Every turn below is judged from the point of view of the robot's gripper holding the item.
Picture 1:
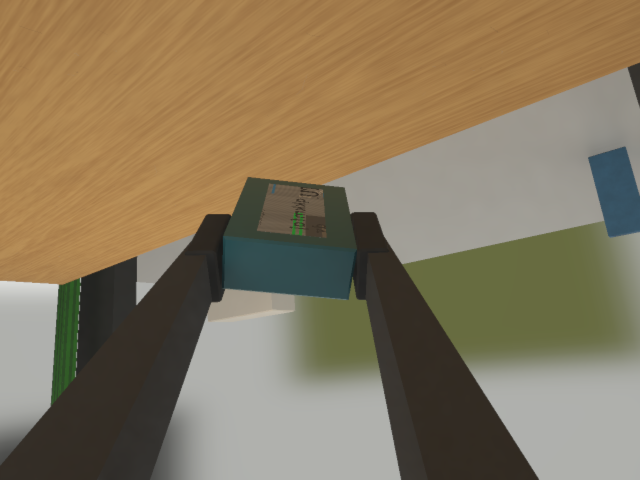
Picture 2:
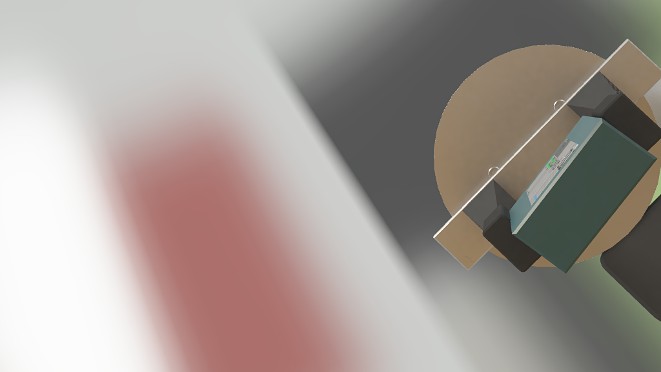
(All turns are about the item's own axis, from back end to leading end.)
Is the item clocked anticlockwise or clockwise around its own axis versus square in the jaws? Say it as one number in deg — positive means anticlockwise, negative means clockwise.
-7
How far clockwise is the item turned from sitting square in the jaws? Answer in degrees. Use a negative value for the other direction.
7
